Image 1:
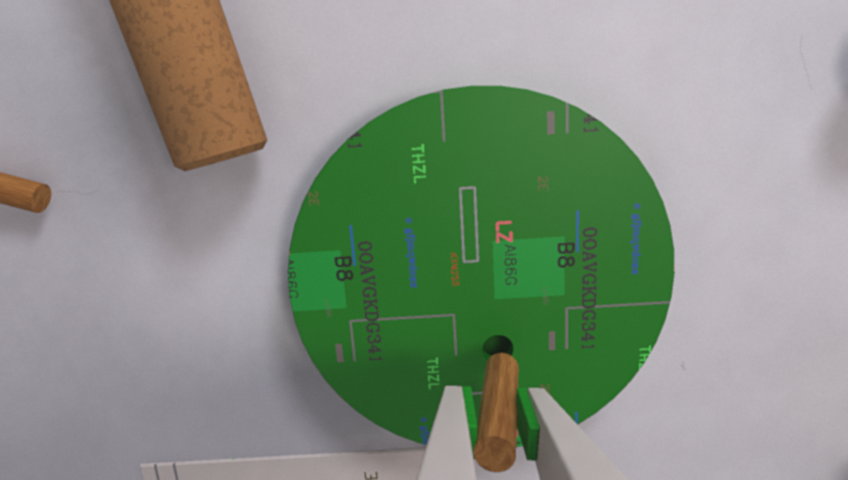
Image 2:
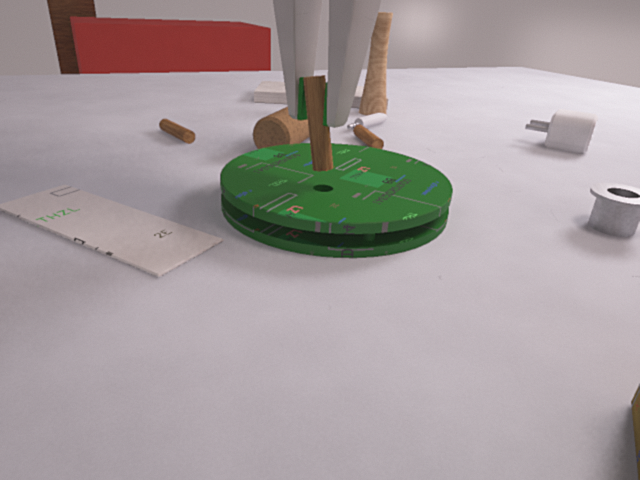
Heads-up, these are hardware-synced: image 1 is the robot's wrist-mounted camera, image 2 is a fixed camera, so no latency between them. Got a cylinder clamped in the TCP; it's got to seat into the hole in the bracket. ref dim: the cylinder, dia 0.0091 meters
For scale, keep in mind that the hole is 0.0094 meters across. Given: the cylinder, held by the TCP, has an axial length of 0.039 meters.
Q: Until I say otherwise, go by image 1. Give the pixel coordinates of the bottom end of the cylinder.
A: (502, 367)
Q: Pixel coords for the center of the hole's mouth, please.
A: (497, 349)
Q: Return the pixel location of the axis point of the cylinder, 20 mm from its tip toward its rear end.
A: (498, 406)
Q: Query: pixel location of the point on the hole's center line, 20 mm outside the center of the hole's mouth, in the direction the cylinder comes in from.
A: (507, 383)
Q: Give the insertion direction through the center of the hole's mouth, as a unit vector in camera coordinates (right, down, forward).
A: [0.01, -0.26, 0.97]
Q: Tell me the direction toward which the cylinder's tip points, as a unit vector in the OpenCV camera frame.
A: [0.18, -0.26, 0.95]
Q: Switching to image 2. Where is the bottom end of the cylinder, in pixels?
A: (322, 168)
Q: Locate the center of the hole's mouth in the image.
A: (323, 188)
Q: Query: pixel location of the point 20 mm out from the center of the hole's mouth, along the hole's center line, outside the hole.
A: (325, 144)
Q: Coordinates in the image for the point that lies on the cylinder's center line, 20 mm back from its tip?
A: (318, 122)
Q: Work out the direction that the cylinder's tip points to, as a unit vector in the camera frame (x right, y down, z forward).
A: [0.09, 0.92, 0.37]
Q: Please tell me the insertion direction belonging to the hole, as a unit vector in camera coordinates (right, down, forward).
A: [-0.05, 0.89, 0.46]
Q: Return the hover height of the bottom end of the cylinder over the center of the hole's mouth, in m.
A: 0.009 m
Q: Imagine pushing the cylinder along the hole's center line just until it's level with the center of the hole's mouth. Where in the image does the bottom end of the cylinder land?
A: (321, 188)
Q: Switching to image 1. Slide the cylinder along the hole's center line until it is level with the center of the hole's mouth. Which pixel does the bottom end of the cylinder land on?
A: (497, 352)
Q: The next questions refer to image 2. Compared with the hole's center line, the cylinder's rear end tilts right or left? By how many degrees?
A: Left, 8.3°
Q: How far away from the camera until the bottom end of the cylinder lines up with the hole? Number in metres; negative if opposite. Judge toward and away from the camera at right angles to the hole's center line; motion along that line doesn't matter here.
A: 0.001
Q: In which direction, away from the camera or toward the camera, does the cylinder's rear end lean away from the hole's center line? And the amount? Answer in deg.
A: Away, 5.2°
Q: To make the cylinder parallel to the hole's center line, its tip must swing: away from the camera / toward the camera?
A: Away
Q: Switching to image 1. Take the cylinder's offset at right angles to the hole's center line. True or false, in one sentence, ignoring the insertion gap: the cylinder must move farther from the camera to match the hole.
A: False, it must not move farther from the camera.
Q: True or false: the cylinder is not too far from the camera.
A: False
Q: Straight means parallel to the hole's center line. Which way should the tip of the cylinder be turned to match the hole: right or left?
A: Left
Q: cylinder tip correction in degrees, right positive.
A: -9.5
